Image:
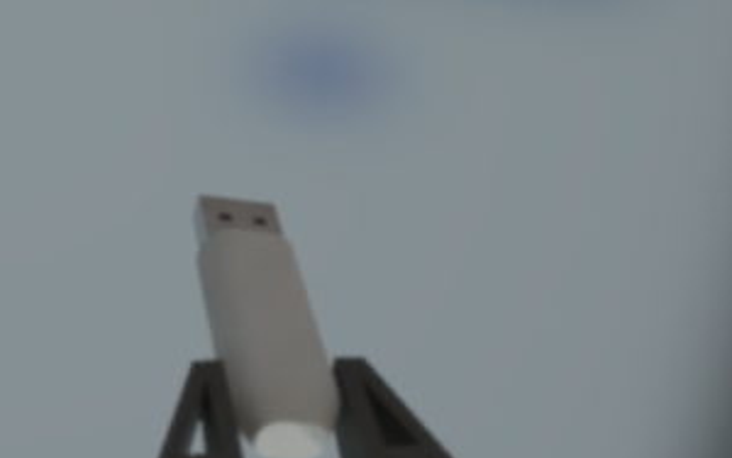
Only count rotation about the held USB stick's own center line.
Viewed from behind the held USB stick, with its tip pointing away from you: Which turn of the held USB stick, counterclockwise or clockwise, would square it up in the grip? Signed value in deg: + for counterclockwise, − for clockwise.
9
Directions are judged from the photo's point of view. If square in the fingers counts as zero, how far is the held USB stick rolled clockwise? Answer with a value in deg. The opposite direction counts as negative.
9
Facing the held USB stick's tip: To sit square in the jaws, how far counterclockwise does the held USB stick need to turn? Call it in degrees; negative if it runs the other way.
-9
